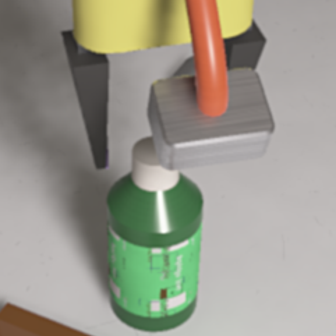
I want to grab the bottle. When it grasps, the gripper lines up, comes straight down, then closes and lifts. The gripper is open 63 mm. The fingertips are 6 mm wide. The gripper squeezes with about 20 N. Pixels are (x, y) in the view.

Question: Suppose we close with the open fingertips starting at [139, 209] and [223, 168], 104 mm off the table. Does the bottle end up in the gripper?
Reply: No
